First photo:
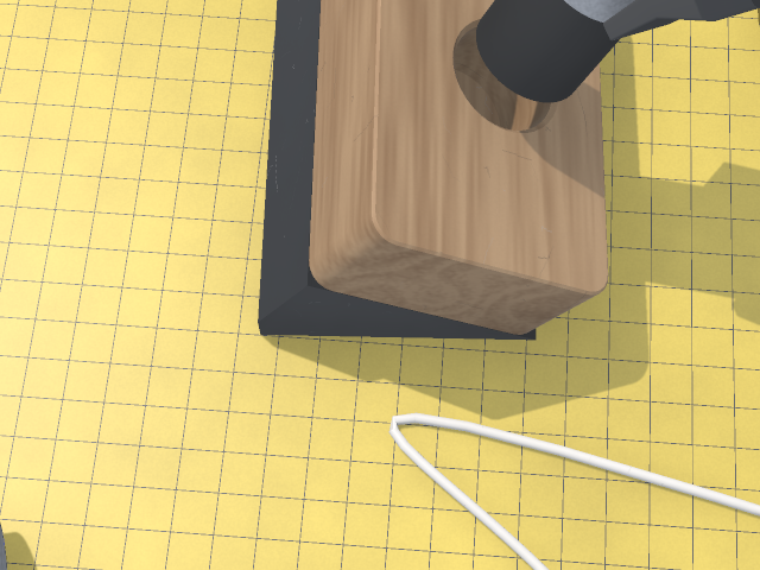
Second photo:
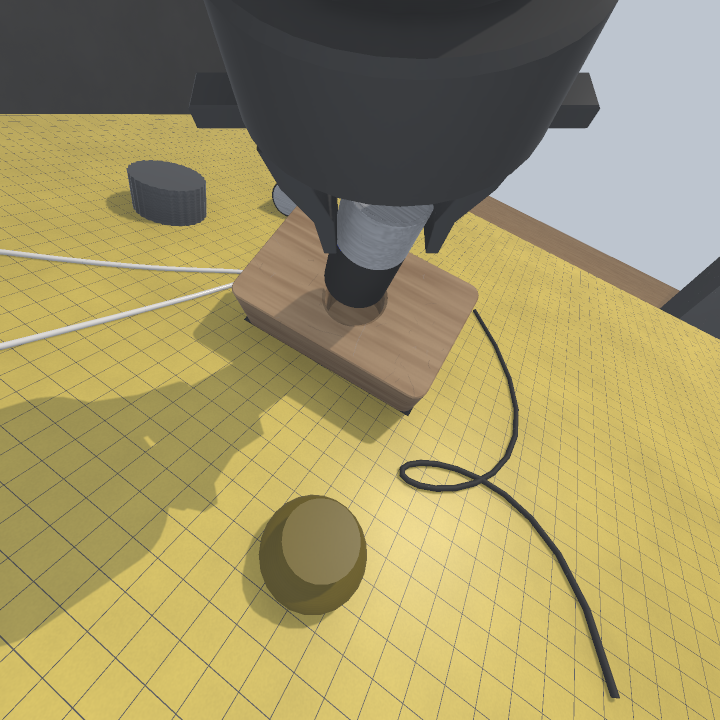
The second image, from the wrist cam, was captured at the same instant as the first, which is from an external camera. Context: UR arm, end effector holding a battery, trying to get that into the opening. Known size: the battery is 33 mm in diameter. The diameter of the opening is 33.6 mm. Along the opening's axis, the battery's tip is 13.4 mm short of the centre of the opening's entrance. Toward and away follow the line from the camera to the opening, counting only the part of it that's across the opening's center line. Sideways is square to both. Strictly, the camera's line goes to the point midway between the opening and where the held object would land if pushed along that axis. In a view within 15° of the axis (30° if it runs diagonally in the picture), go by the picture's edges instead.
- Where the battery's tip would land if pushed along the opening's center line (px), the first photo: [500, 76]
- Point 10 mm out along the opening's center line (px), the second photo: [355, 287]
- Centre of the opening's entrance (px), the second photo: [354, 296]
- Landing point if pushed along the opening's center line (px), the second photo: [355, 292]
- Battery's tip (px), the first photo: [527, 55]
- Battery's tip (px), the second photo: [355, 279]
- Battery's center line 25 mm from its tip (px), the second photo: [367, 250]
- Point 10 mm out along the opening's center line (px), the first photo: [526, 59]
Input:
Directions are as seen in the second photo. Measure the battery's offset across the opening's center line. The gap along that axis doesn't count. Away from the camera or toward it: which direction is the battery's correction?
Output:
Toward the camera.
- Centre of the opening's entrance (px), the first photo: [506, 75]
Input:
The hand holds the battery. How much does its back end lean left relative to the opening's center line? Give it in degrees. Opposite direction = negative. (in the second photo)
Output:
-10
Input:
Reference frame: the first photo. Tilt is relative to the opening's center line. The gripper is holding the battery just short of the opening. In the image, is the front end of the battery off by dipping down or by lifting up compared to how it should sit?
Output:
down
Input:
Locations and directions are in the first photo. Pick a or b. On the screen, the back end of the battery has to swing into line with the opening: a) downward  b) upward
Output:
a
